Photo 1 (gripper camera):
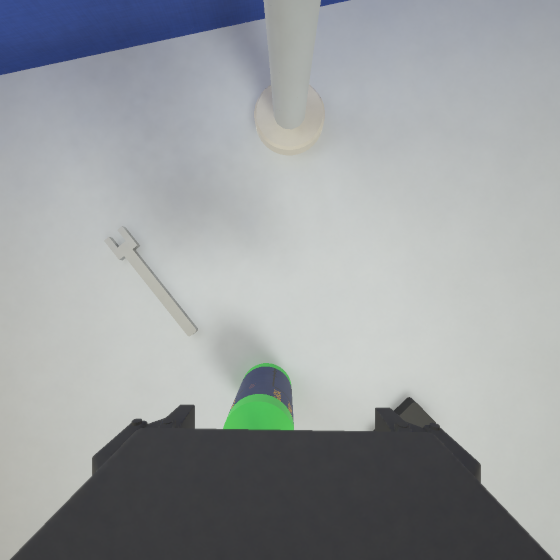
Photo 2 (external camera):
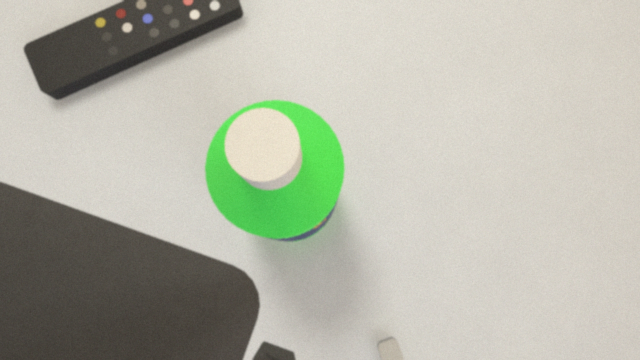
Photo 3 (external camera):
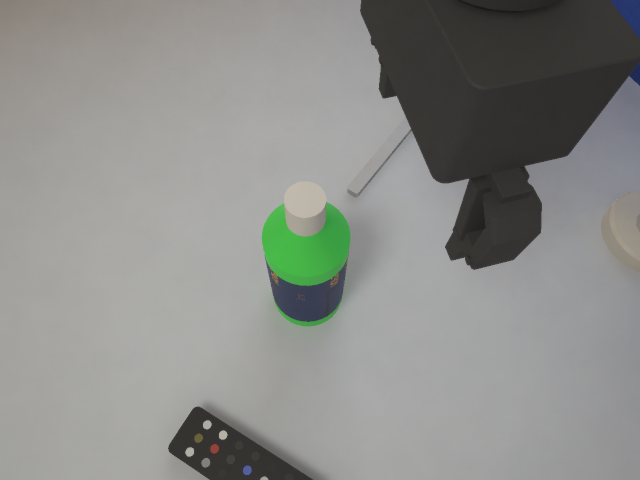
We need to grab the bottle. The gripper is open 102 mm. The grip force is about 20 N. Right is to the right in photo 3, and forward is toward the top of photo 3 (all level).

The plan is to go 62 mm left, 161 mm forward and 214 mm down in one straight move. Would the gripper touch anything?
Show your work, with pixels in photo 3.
Path of the gripper's tip: (426, 163) to (315, 155)
Height above the table: 226 mm to 13 mm
Nothing is in the way.
Answer: No.
